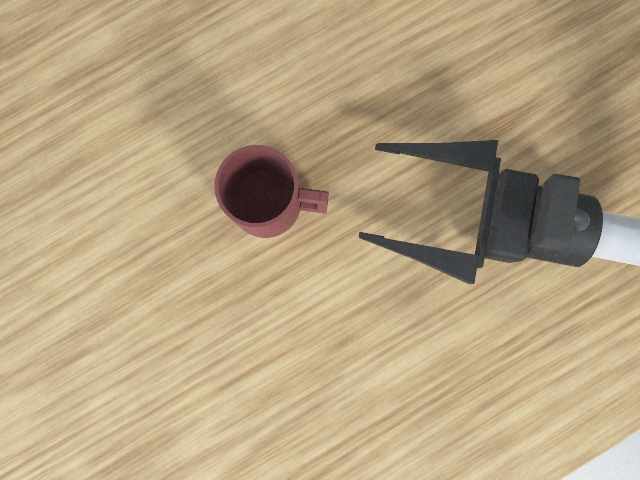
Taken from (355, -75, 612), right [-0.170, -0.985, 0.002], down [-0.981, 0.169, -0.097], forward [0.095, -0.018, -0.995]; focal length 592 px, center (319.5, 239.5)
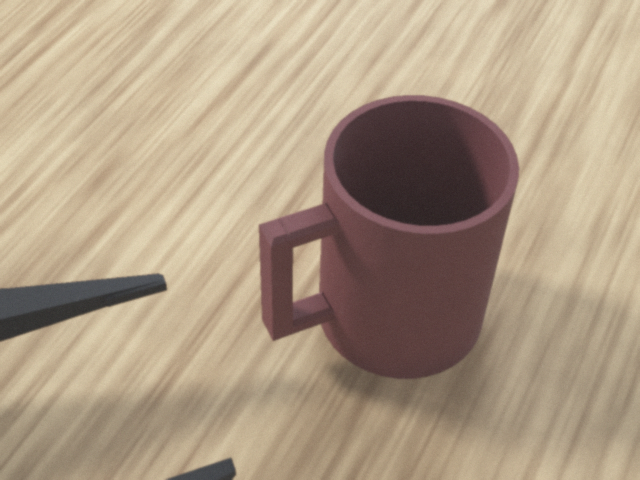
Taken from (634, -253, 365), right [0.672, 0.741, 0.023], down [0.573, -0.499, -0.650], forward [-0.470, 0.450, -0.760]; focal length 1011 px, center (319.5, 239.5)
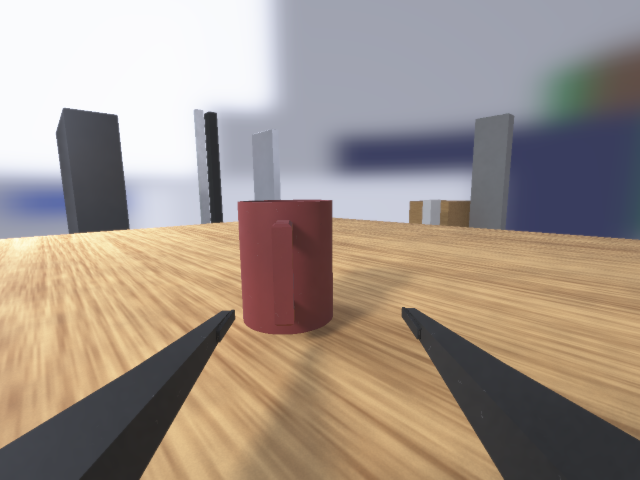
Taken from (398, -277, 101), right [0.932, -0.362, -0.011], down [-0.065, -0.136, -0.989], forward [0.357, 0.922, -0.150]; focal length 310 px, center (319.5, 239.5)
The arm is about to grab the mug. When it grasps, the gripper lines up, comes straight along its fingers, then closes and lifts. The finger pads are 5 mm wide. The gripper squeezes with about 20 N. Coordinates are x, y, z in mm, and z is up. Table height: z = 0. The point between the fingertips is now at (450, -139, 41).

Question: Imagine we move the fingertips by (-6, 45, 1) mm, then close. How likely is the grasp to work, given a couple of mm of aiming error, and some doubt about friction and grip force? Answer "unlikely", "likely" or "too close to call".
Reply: likely
